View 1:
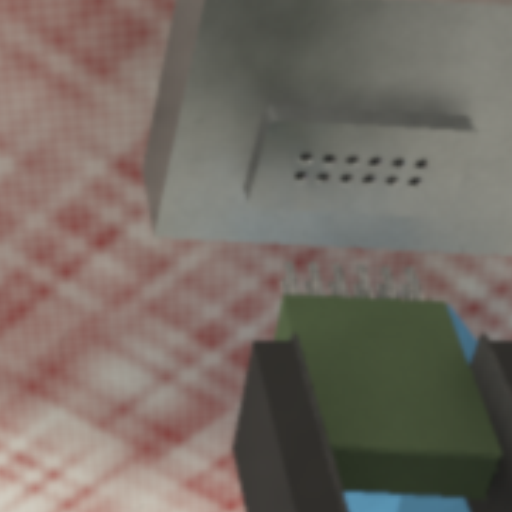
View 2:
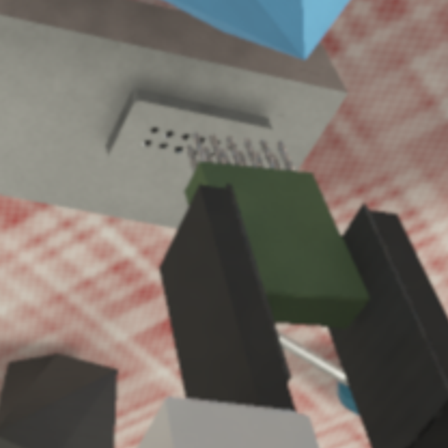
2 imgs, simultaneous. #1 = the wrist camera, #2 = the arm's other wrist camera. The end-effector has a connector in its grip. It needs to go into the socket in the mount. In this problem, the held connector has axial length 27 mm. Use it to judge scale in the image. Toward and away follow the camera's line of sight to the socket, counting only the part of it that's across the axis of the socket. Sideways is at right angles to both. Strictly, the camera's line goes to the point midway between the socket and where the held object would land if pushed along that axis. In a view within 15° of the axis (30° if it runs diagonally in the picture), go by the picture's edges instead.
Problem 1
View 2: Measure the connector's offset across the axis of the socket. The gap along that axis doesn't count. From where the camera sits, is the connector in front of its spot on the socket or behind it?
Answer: in front

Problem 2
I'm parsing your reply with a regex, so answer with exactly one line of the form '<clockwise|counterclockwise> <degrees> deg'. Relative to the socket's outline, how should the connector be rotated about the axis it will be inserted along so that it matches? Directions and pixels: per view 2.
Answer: clockwise 4 deg

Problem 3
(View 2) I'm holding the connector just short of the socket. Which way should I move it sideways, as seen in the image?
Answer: Left.

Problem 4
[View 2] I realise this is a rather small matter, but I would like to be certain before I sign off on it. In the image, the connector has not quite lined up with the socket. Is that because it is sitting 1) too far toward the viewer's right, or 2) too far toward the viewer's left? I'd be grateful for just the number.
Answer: 1

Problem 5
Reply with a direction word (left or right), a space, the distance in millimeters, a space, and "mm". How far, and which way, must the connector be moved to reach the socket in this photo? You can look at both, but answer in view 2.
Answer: left 6.0 mm

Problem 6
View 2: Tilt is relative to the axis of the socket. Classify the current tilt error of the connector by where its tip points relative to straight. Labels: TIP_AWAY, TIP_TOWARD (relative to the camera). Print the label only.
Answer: TIP_TOWARD

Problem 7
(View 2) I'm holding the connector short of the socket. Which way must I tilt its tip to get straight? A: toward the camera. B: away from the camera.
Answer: B

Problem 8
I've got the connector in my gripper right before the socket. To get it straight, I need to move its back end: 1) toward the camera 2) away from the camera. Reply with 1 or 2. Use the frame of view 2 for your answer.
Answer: 1
